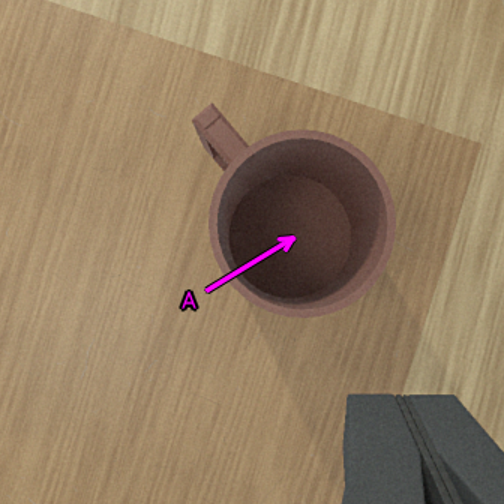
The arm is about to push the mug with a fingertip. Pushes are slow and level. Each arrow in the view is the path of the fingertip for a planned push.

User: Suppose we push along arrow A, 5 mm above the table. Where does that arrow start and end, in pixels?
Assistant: From [207, 290] to [292, 238]

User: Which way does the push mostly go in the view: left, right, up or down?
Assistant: right

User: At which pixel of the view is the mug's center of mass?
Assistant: [286, 223]

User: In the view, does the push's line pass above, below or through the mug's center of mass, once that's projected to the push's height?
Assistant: Below it

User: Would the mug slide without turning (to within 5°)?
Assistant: No.
